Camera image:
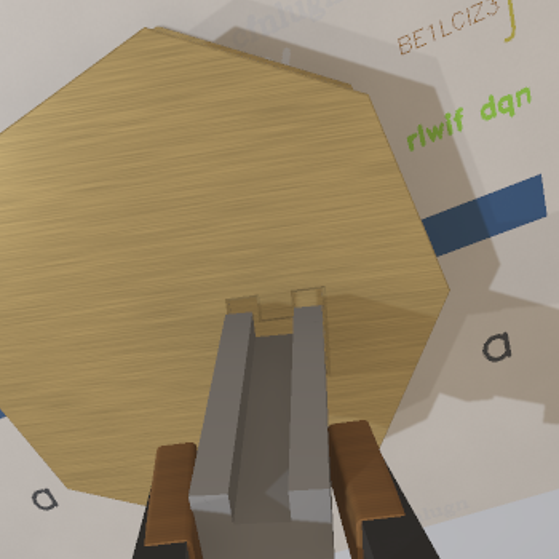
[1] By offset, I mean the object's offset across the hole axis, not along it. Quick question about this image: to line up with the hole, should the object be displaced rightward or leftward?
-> It should be displaced rightward.

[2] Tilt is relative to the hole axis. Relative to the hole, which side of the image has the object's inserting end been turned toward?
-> Right

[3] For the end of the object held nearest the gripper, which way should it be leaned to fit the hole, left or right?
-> right

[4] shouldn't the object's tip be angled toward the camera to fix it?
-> no
